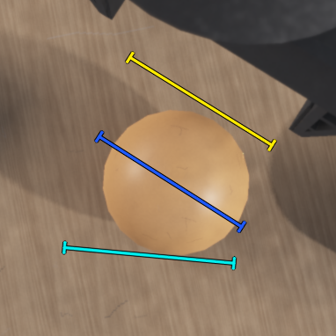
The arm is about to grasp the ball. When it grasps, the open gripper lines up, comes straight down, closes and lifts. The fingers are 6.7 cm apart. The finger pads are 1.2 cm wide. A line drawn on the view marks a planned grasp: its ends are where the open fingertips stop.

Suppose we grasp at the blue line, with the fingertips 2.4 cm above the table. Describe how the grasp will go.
It's held firmly, and lifts cleanly.
